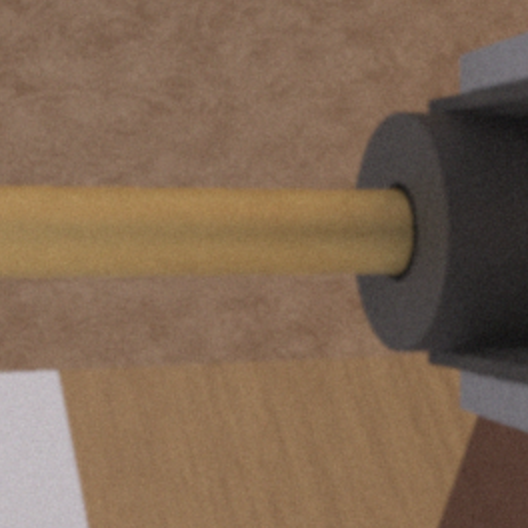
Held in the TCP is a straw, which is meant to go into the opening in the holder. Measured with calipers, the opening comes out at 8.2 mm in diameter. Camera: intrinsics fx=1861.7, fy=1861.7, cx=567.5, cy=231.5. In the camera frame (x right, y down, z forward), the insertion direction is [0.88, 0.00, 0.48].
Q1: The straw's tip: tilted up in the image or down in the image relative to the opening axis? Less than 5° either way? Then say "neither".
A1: neither

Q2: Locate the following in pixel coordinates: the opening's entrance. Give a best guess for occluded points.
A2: (397, 232)

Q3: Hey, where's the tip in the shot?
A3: (395, 231)

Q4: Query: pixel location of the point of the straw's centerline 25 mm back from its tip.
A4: (89, 231)

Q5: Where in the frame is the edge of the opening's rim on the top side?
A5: (397, 182)

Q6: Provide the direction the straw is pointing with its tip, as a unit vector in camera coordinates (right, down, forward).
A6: [0.88, 0.00, 0.48]

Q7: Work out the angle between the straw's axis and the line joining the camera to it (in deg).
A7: 67°

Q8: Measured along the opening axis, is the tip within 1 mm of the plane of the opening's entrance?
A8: Yes

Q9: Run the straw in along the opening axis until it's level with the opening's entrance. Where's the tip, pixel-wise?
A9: (397, 231)

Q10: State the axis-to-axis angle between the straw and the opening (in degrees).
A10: 0°
